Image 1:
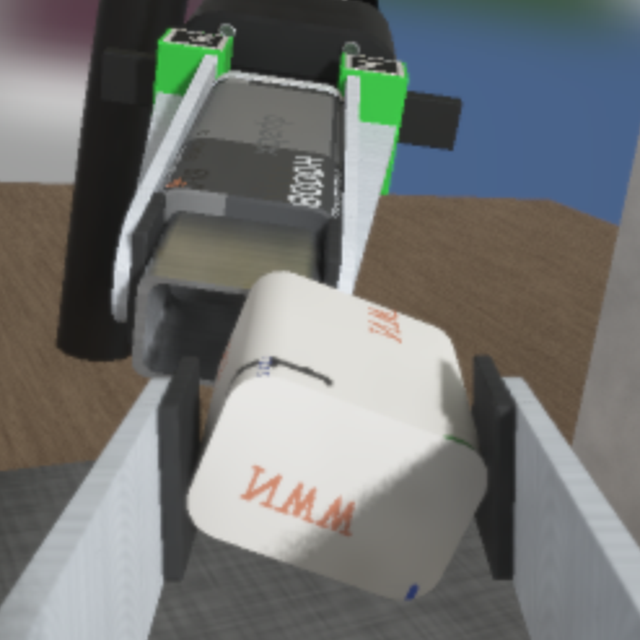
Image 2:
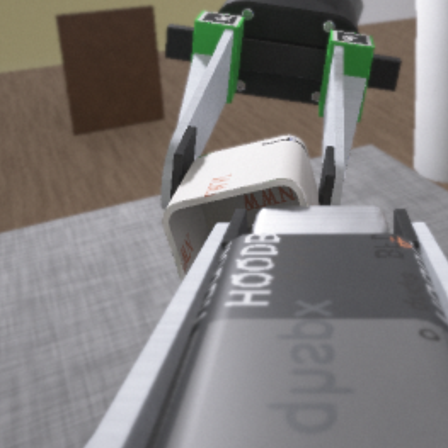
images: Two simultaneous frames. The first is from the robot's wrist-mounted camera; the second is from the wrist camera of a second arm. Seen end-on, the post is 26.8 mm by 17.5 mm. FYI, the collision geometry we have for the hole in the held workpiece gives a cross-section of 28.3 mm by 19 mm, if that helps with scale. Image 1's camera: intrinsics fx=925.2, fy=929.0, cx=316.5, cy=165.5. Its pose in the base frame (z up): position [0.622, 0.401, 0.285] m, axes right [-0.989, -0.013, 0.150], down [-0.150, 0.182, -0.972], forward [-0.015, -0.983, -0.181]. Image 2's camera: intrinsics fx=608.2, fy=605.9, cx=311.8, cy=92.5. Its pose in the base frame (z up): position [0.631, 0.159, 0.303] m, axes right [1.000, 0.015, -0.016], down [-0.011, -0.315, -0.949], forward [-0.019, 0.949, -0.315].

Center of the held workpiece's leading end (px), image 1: x=335, y=364
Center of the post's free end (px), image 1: x=223, y=337
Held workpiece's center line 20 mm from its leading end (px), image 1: x=336, y=440
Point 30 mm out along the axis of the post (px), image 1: x=191, y=468
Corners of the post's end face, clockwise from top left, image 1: x=138, y=273, x=319, y=298, x=303, y=399, x=130, y=375
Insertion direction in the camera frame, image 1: [0.03, -0.35, 0.94]
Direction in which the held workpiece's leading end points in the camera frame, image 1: [0.01, -0.27, 0.96]
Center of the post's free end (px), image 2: x=320, y=246
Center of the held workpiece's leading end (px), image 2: x=241, y=237
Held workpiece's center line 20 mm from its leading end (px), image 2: x=250, y=200
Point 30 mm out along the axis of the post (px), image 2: x=320, y=200
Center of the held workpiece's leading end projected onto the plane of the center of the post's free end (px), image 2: x=238, y=244
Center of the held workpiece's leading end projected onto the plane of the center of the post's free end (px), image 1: x=335, y=350

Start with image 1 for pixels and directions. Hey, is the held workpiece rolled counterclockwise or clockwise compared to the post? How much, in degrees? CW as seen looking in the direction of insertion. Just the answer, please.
14° clockwise

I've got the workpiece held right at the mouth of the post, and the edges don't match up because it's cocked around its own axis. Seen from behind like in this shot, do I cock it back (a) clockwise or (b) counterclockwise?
b

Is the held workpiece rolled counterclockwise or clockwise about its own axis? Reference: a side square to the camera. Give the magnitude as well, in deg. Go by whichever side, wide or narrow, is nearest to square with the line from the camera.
23° clockwise

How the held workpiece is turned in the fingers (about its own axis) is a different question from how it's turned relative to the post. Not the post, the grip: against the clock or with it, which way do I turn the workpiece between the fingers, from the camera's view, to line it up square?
against

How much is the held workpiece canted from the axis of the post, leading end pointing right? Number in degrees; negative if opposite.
0

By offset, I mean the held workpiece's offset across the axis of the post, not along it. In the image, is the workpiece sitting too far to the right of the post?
Yes

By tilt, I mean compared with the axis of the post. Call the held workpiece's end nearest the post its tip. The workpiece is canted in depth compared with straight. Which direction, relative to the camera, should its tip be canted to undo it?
Toward the camera
